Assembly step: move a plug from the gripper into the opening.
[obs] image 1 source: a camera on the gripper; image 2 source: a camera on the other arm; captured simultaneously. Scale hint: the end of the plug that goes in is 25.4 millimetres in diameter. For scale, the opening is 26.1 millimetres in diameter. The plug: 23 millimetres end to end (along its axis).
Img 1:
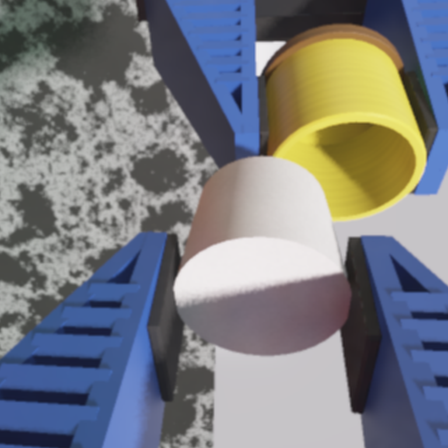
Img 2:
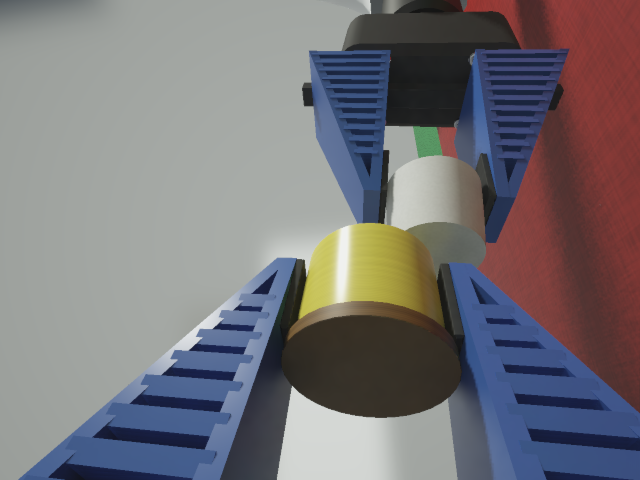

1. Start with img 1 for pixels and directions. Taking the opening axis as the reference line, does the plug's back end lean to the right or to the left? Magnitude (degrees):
0.8 deg left
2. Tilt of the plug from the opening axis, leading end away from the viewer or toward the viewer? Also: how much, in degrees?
10.5 deg away
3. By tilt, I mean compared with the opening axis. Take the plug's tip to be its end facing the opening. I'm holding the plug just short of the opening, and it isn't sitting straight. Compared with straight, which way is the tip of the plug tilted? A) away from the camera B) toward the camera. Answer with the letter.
A
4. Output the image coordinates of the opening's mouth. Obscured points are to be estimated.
(344, 174)
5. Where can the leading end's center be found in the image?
(261, 209)
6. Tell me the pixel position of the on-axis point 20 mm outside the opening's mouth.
(361, 258)
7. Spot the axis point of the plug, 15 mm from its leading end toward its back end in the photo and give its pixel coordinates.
(260, 265)
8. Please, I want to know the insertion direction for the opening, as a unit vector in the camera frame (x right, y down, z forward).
[0.06, -0.75, 0.65]
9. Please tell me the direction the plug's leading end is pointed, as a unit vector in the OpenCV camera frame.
[0.12, -0.63, 0.77]
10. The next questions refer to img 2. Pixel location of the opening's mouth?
(370, 271)
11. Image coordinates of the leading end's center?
(435, 254)
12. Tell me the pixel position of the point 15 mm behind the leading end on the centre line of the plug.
(433, 213)
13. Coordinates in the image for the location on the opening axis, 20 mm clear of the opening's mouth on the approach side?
(371, 223)
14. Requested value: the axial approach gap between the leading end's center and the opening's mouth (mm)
8.2
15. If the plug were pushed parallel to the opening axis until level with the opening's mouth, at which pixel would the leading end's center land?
(440, 276)
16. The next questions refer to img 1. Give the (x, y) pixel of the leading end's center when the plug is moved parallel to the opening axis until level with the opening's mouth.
(259, 178)
